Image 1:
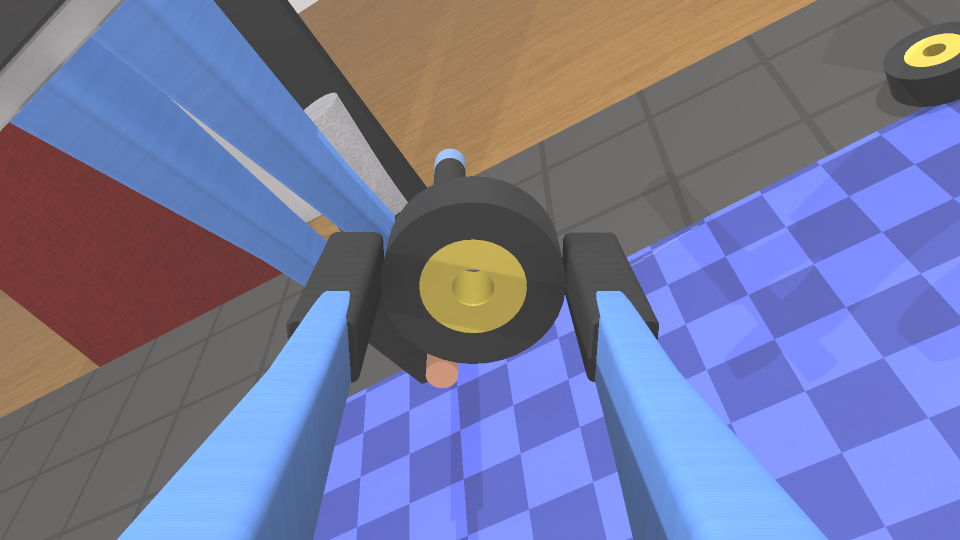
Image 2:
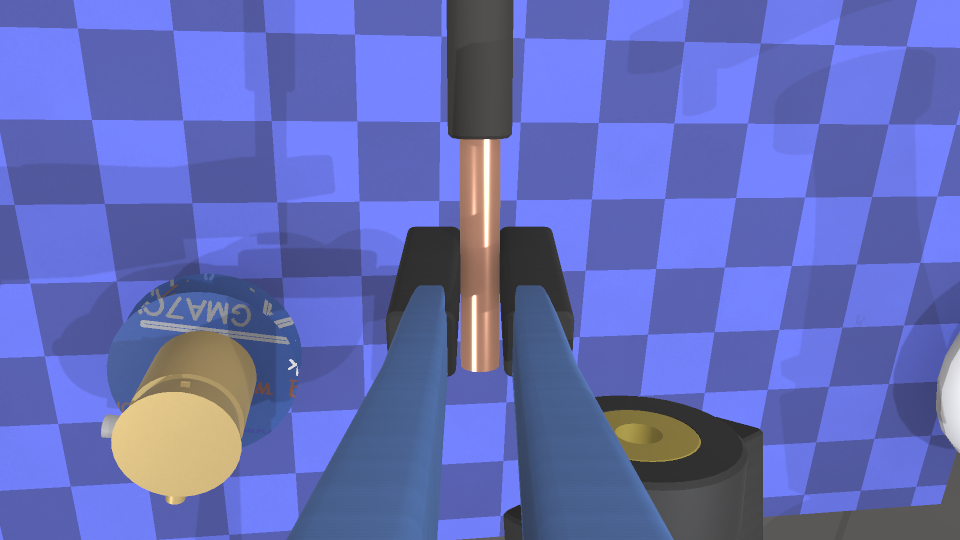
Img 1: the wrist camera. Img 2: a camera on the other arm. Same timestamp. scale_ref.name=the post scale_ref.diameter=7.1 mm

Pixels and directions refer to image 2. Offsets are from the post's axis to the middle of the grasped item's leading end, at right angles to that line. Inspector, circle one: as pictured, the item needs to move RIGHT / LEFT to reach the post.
Left
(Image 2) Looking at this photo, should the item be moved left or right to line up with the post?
It should be moved left.
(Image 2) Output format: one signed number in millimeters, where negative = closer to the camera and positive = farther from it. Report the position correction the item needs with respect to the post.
17.4
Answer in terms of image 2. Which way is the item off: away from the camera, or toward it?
toward
